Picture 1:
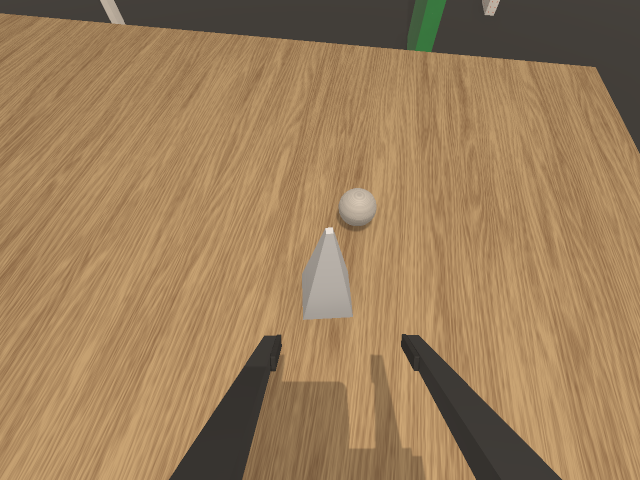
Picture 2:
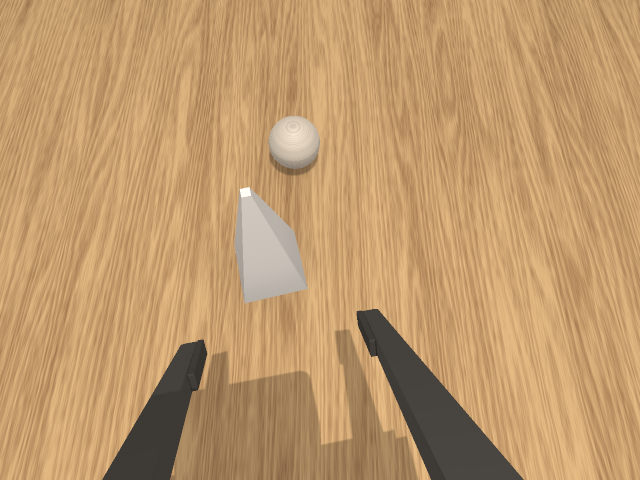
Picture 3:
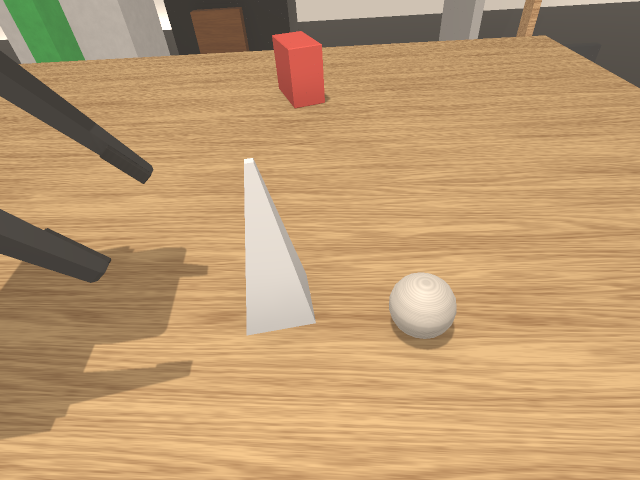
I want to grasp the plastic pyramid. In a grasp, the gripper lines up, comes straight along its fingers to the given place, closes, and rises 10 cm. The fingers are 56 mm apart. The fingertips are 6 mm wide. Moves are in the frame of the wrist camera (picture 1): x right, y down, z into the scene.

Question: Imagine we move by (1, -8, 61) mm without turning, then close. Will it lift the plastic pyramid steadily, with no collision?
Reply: No
